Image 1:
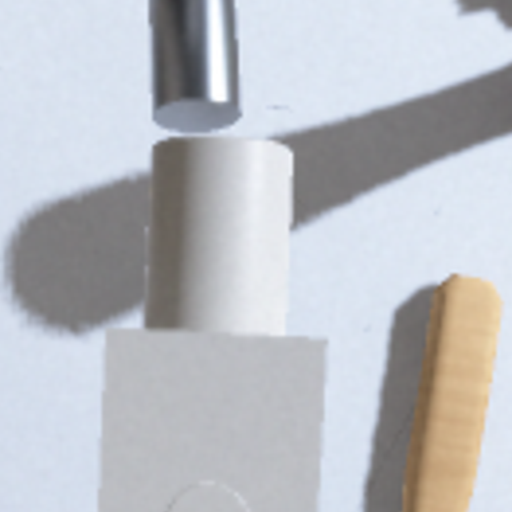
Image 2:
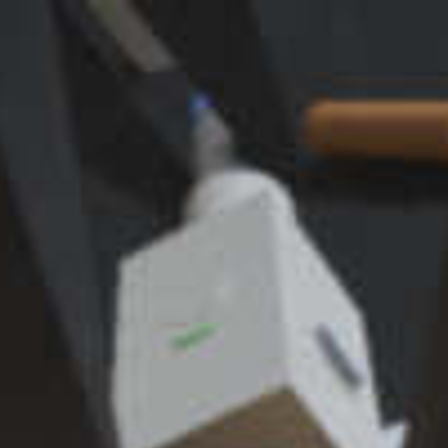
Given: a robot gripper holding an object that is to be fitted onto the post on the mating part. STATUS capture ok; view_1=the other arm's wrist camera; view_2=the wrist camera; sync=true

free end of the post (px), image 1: [197, 116]
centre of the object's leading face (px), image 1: [222, 148]
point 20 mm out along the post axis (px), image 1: [206, 329]
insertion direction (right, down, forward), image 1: [-0.04, -0.99, 0.11]
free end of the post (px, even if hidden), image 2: [224, 217]
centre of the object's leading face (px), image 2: [238, 215]
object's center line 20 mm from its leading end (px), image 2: [244, 302]
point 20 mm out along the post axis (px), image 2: [225, 273]
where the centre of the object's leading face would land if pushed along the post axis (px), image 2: [237, 206]
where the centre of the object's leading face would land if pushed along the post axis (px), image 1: [220, 114]

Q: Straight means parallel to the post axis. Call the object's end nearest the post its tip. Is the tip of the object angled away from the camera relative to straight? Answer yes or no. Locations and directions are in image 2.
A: no

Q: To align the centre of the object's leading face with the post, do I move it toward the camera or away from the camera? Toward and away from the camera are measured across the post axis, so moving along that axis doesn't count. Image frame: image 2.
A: away

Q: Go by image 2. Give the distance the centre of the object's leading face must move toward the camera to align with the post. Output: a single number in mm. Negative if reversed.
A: -1.4

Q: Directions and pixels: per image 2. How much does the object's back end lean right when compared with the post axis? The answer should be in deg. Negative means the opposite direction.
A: +1

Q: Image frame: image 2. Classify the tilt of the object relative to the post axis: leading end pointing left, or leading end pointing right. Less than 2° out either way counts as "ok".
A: ok

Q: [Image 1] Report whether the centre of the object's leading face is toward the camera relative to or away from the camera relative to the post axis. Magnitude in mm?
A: toward, 0.3 mm

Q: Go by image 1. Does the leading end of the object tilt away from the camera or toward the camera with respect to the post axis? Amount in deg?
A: toward, 10°

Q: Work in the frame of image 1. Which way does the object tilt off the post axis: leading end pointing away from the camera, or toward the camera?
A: toward
